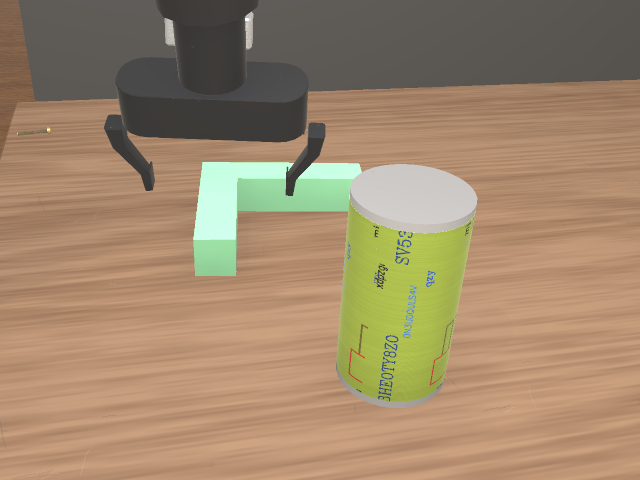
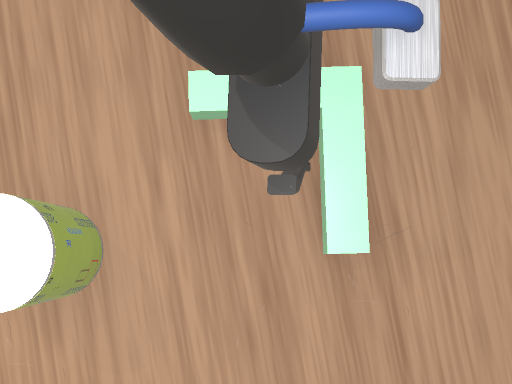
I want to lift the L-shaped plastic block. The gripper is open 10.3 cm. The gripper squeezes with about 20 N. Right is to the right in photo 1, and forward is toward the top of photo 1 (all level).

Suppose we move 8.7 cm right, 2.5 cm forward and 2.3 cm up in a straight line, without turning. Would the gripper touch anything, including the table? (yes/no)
no
